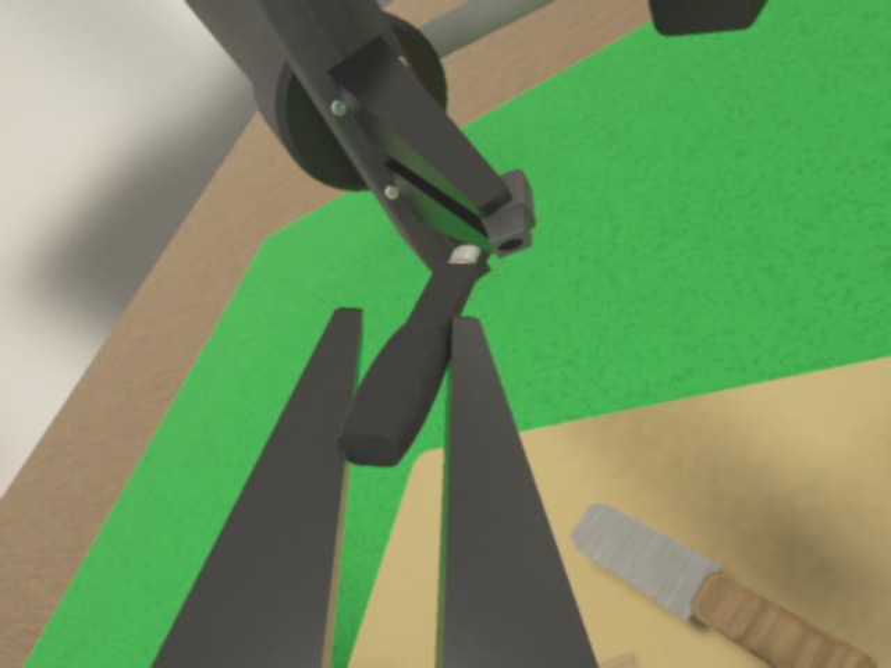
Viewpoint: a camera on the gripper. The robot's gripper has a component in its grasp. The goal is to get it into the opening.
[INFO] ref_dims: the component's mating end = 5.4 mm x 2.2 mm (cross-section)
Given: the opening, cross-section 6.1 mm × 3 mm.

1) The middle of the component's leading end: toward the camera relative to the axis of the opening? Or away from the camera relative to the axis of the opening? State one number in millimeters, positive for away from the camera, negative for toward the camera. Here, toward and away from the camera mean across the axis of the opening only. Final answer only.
-16.0
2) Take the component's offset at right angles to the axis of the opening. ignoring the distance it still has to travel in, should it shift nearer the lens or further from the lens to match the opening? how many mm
further from the lens, 16.0 mm
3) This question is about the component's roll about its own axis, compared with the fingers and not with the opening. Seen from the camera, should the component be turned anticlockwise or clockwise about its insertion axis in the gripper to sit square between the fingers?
Clockwise
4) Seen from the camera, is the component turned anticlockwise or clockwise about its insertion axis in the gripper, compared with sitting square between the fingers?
Anticlockwise
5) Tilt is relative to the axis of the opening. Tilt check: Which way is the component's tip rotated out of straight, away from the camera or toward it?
The tip is rotated 9° away from the camera.
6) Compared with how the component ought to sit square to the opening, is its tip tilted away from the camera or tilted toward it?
Away from the camera
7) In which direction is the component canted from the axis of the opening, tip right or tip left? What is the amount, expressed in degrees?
14 degrees right
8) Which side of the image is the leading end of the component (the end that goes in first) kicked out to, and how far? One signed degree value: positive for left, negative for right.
-14°
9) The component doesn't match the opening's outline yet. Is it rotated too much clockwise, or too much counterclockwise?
It's rotated too much clockwise.
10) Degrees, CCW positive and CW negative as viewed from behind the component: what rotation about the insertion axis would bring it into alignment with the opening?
16°
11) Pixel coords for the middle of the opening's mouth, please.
[510, 245]
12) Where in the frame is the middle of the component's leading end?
[467, 250]
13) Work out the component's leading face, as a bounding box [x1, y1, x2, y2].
[454, 245, 480, 255]
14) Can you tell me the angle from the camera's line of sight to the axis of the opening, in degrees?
37
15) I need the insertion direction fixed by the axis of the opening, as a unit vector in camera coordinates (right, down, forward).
[0.01, -0.69, 0.73]
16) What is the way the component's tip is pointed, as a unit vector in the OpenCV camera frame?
[0.26, -0.56, 0.78]
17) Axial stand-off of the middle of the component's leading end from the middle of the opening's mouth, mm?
22.1 mm
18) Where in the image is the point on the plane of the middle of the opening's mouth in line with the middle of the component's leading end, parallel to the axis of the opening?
[466, 188]
